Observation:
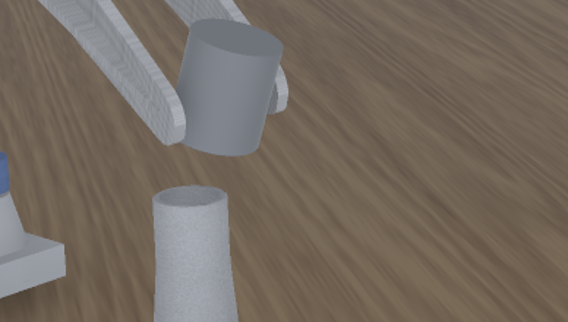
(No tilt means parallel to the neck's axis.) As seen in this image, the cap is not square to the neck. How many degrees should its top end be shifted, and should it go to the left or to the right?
14.5 degrees, to the left

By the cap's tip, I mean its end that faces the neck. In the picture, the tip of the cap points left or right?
left

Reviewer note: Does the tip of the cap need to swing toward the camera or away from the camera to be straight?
The tip needs to swing 8.5° toward the camera.

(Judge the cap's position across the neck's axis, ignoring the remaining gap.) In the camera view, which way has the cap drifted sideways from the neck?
To the right
